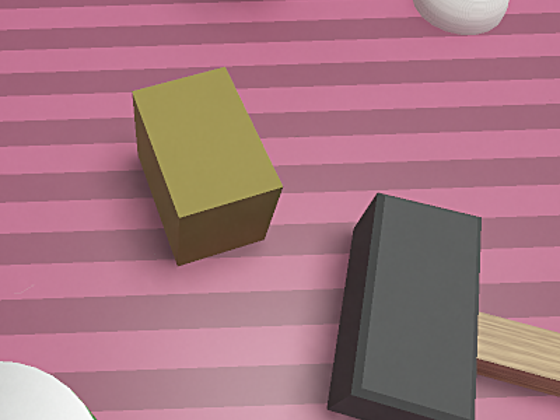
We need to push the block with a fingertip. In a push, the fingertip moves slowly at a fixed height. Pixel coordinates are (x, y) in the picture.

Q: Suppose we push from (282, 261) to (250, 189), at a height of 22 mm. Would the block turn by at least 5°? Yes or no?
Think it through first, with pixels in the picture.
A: In the picture, it goes mostly up.
The center of mass is at (200, 168). Projected to the push's height, it's at (200, 175).
The push's line passes right of the center of mass.
Pushing up, right of the center of mass, turns it counterclockwise.
Answer: Yes
